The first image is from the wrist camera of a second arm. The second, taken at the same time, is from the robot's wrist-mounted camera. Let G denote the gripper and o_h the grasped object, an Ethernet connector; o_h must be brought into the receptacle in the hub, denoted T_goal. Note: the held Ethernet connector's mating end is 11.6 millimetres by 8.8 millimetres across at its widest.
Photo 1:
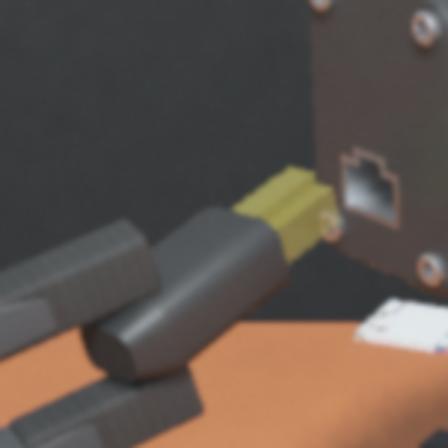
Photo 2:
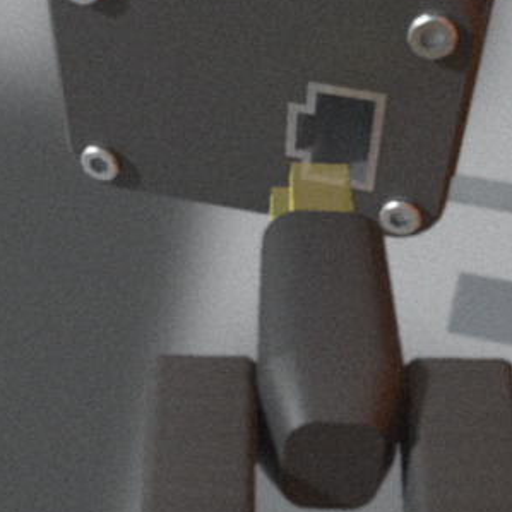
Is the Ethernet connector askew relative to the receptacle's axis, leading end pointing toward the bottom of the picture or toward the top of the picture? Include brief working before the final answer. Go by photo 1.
Leading end at (310, 198)
30 mm back along its center line: (183, 295)
If it were straight, that would be at (151, 247)
The difference has a component of 55.1 px toward the bottom of the picture
At about 6.5 px/mm, that's 55.1 / 6.5 = 8.5 mm
Its back end leans asin(8.5 / 30) = 16° that way, so its leading end points toward the top of the picture
=> up
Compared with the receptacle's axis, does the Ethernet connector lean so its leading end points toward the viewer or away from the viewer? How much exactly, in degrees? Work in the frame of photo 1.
away, 4 deg
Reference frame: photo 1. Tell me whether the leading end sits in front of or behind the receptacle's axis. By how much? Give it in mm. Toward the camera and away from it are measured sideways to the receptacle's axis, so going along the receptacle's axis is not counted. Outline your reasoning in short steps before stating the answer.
Photo 1: leading end at (310, 198), receptacle at (370, 192)
Photo 2: leading end at (315, 206), receptacle at (341, 138)
Let g be the gap along the axis, d the offset away from photo 1's camera, and s the offset downward in photo 1
s ≈ -2.1 mm
In photo 1 it looks 9.6 mm out along the axis: 0.82 g + 0.58 d = 9.6
In photo 2 it looks -0.5 mm across the axis (right is positive): 0.59 d + 0.81 s = -0.5
Solving: g = 10.3 mm, d = 2.0 mm
=> behind, 2.0 mm
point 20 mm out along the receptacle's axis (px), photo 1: (271, 223)
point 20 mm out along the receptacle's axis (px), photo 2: (307, 243)
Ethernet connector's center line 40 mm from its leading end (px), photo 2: (329, 422)
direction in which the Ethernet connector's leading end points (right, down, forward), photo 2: [0.03, -0.65, 0.76]
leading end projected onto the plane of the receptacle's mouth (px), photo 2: (332, 155)
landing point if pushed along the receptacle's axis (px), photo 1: (359, 182)
